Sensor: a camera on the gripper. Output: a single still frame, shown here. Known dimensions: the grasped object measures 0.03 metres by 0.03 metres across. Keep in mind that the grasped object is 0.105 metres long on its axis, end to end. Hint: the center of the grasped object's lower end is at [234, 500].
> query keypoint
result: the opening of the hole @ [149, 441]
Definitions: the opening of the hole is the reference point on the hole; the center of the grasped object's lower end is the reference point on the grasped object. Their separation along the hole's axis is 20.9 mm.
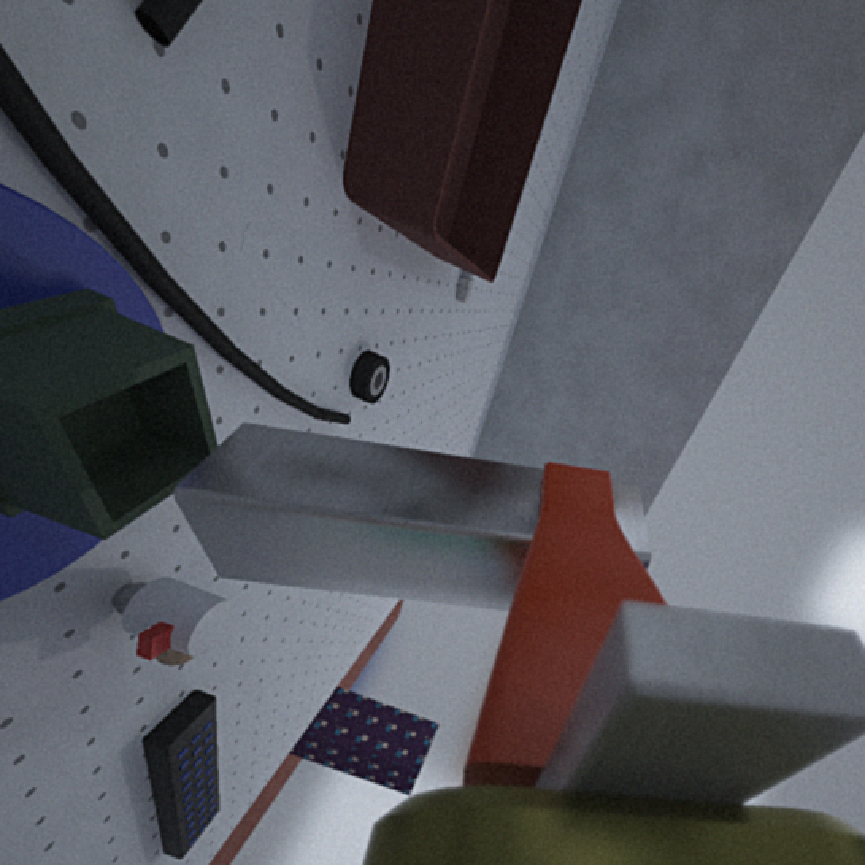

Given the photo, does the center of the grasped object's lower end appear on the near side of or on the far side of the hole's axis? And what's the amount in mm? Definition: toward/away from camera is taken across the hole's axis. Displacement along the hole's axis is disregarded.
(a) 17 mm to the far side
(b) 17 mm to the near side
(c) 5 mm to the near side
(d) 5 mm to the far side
d
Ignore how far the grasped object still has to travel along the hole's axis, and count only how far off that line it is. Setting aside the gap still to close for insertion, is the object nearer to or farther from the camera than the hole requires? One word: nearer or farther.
farther
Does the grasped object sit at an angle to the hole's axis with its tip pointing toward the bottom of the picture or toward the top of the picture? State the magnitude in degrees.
Down, 14 deg
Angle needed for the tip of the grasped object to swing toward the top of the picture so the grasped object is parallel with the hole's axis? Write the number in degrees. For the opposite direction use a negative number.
+14
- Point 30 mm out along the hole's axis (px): [269, 489]
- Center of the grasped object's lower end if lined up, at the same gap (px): [233, 475]
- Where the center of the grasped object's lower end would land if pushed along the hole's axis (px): [153, 468]
